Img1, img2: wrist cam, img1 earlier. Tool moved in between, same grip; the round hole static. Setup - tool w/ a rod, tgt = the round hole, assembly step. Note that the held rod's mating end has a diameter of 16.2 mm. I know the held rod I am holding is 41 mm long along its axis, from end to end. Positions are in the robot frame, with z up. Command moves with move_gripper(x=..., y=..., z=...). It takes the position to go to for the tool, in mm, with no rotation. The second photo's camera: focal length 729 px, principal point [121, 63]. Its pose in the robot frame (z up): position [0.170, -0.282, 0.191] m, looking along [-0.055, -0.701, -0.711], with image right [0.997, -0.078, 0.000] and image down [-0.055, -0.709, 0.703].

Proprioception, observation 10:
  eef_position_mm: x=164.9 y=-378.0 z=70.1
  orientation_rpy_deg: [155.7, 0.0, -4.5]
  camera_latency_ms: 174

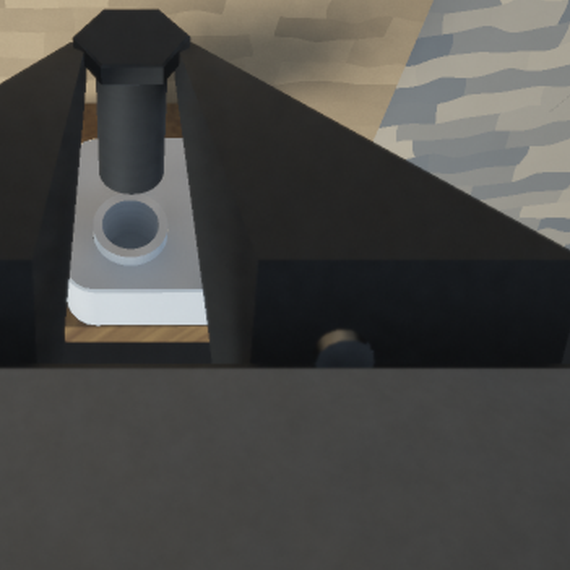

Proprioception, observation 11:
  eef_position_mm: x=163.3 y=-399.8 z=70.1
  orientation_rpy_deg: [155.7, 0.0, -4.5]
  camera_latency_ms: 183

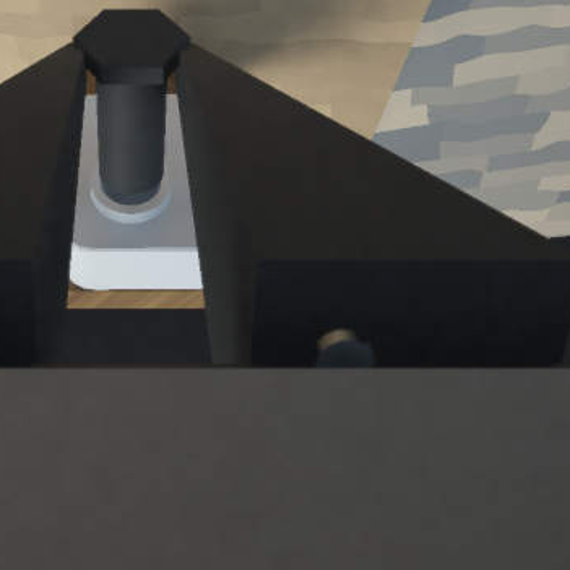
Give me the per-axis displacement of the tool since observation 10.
x=-1.6 y=-21.8 z=0.0
